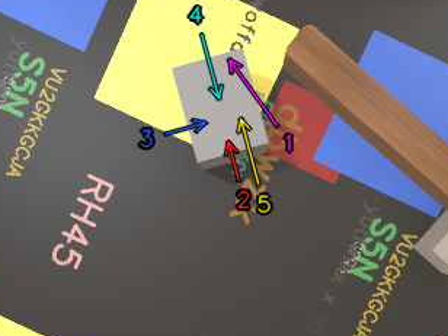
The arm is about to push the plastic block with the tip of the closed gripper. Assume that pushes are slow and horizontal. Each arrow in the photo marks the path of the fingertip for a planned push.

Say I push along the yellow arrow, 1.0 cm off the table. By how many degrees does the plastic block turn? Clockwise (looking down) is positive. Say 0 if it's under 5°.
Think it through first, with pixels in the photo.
The push goes from [258, 184] to [241, 119].
In the photo, it goes mostly up.
The center of mass is at [221, 113].
The push's line passes right of the center of mass.
Pushing up, right of the center of mass, turns it counterclockwise.
Answer: -19
